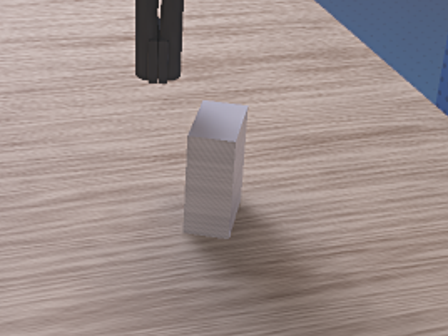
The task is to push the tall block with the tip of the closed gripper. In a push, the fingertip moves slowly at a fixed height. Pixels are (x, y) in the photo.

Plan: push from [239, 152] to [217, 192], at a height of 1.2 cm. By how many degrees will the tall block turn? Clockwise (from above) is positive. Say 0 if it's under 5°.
0
